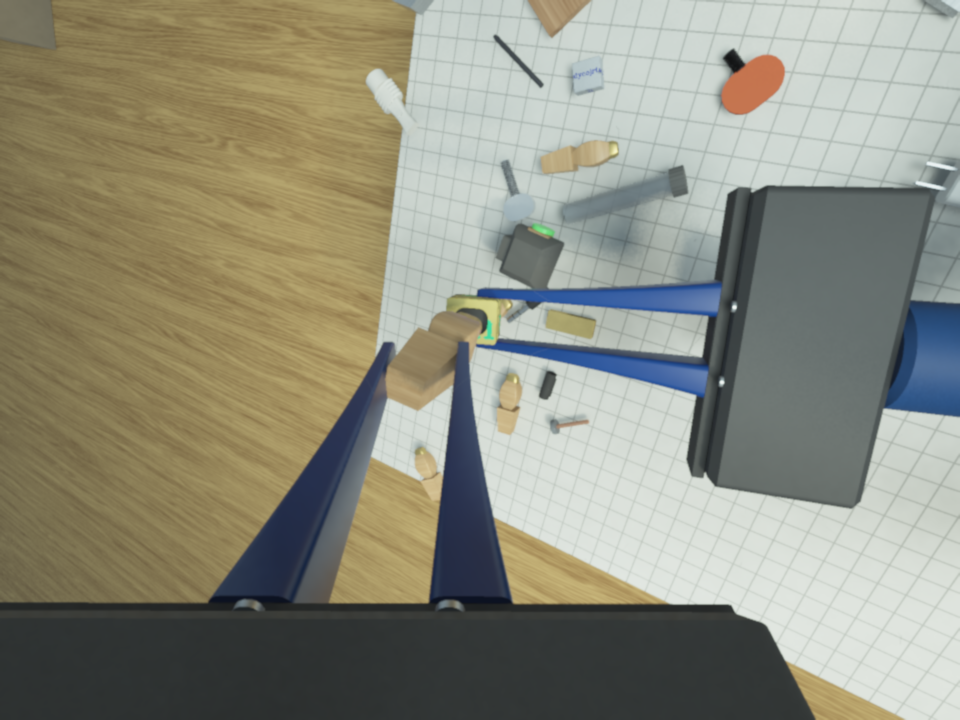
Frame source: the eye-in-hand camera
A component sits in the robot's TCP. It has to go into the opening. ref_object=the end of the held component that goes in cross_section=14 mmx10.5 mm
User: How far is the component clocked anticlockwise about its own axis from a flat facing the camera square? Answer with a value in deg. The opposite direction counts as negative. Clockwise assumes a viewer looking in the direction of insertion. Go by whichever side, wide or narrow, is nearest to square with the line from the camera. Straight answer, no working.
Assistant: +27
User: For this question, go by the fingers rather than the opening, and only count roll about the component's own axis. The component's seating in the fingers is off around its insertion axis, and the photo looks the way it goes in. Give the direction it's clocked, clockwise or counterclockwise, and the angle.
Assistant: clockwise, 16°
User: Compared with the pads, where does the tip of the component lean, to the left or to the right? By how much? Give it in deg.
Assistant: Right, 19 degrees
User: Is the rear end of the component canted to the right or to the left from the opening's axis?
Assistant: Left
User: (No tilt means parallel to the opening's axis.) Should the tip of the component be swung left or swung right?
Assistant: It should be swung left.
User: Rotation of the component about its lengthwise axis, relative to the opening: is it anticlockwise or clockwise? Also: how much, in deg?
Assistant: Clockwise, 15 degrees
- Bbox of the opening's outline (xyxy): [455, 308, 486, 333]
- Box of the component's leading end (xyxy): [459, 313, 480, 332]
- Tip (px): x=469, y=322
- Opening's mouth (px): x=471, y=321
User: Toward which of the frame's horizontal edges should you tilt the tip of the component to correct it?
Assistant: Toward the bottom edge
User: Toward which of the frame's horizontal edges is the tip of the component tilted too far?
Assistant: Toward the top edge
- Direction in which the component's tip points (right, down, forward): [0.33, -0.41, 0.85]
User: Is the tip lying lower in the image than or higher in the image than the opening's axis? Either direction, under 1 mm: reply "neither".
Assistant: Higher
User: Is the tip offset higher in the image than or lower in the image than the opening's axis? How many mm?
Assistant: Higher, 2 mm
